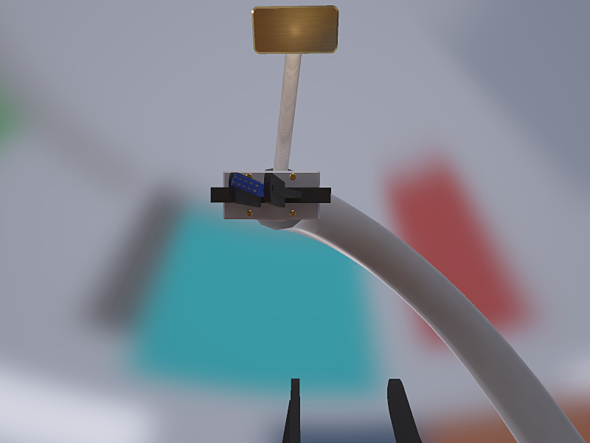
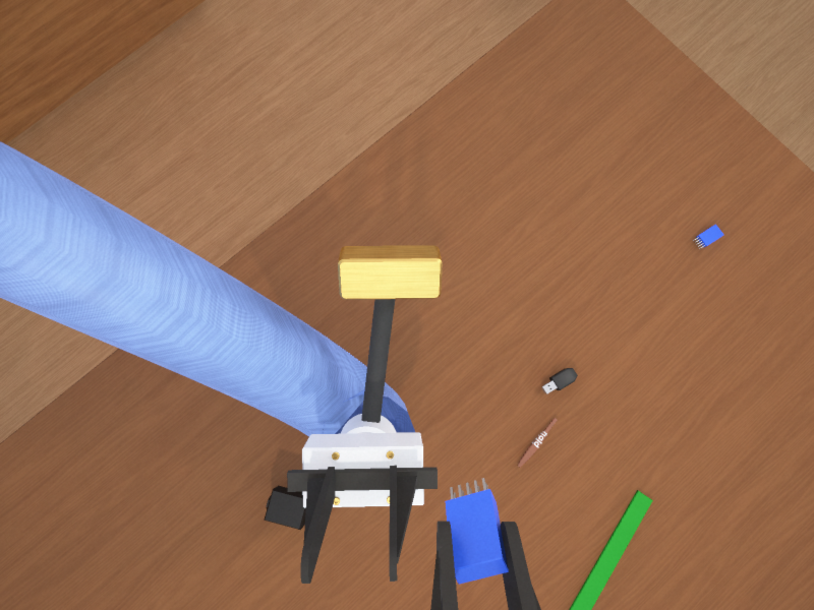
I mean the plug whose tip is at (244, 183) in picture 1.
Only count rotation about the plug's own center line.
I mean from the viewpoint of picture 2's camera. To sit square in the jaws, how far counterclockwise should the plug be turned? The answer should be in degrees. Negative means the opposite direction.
-21
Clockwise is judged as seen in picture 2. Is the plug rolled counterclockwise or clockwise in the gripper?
Counterclockwise
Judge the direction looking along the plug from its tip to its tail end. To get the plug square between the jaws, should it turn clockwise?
No
